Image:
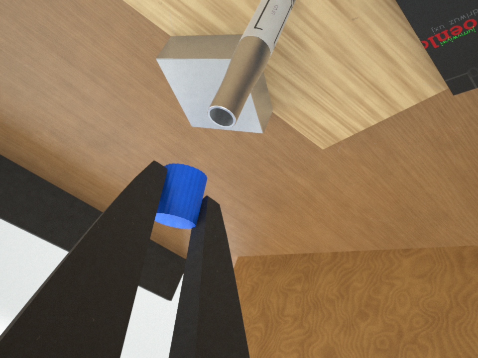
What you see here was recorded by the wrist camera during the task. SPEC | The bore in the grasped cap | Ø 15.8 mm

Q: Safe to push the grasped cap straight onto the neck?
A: Not yet. Swing the grasped cap's rear end 11° left and 3° closer to the camera, pivoting on its leading end. Shift the grasped cap 3 mm right and 16 mm closer to the camera. Then guide it straight on.
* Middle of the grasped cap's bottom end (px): [185, 173]
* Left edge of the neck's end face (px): [207, 110]
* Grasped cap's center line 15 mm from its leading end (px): [177, 204]
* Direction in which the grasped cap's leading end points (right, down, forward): [0.18, -0.90, 0.39]
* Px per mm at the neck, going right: 2.3
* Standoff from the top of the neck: 25 mm
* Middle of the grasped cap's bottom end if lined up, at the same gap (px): [199, 161]
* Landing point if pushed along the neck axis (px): [206, 132]
